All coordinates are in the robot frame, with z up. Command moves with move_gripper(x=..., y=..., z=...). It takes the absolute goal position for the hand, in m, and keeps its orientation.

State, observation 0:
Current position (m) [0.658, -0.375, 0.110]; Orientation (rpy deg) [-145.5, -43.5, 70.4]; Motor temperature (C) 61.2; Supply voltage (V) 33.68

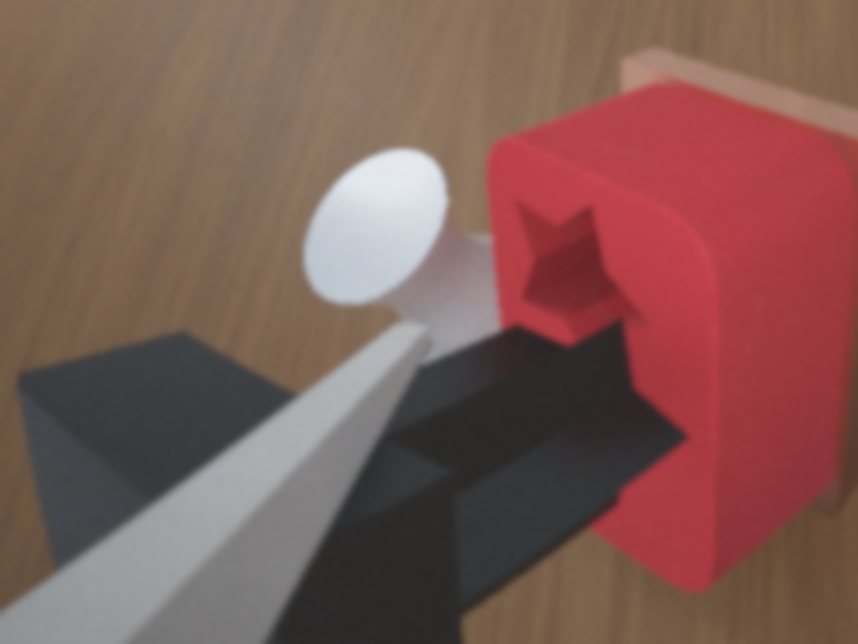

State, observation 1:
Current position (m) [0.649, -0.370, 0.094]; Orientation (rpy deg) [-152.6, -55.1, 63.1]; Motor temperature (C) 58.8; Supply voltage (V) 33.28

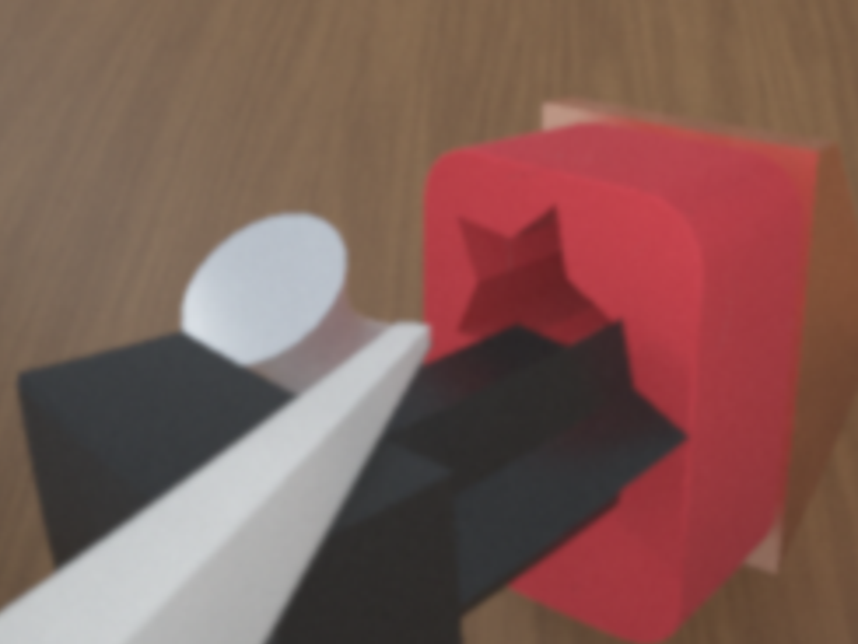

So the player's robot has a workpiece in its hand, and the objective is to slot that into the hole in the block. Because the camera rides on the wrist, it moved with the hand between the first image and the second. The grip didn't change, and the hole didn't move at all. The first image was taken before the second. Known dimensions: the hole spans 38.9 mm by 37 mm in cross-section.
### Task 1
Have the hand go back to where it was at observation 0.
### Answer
move_gripper(x=0.658, y=-0.375, z=0.110)
